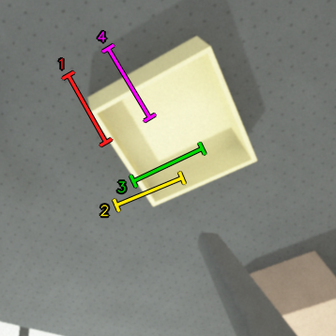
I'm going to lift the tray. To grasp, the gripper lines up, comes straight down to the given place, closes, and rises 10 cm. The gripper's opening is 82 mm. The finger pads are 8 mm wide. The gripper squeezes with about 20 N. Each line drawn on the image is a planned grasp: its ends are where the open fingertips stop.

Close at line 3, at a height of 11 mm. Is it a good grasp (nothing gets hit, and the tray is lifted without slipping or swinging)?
Yes.
